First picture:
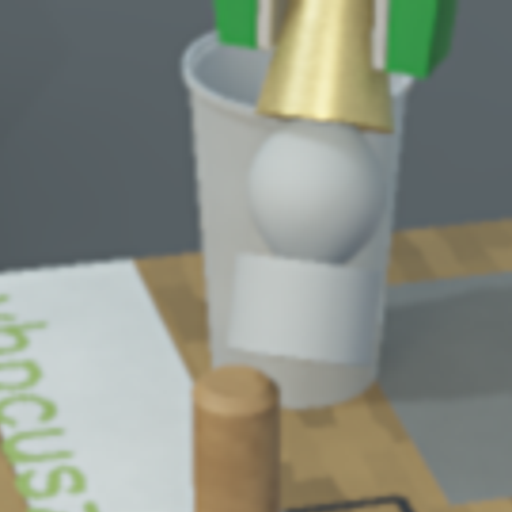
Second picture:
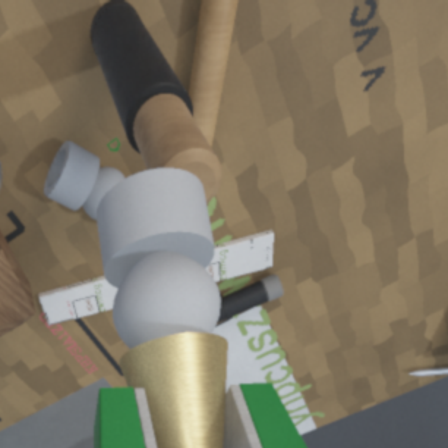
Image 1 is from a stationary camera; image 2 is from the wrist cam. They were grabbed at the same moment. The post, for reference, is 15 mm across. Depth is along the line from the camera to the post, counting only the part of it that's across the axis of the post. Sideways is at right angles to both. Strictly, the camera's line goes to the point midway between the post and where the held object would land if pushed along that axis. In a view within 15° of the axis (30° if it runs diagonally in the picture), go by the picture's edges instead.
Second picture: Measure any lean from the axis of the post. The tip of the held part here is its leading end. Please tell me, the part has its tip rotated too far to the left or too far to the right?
Too far to the right.
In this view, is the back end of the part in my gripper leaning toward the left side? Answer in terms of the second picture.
Yes
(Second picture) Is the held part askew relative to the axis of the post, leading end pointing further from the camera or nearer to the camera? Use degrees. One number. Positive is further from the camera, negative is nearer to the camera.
-25
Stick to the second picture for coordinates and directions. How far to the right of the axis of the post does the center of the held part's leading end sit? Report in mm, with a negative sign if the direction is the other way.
-10
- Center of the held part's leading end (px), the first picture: (298, 358)
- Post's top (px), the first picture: (235, 381)
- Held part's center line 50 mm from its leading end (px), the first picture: (335, 24)
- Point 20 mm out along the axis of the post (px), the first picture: (235, 264)
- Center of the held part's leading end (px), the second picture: (149, 205)
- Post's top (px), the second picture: (191, 186)
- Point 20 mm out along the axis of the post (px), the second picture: (213, 232)
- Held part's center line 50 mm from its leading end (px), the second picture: (183, 421)
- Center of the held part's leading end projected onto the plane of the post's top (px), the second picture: (144, 194)
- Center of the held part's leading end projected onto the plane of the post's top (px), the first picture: (298, 388)
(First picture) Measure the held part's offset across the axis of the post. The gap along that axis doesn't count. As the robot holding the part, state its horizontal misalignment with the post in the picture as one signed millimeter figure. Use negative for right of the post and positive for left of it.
-10 mm
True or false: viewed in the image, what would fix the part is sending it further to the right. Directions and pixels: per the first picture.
False
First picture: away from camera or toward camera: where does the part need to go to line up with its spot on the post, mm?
away from camera, 2 mm
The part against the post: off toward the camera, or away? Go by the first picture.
toward the camera
